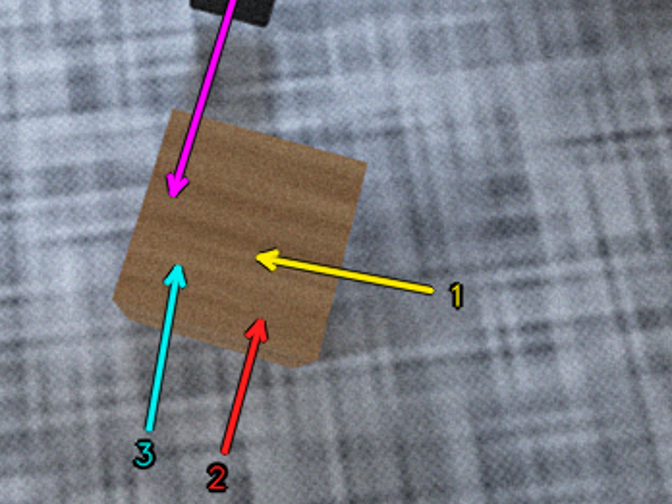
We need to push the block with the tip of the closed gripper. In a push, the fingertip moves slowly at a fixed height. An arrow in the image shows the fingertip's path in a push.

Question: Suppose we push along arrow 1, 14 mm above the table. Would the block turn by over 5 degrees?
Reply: No.
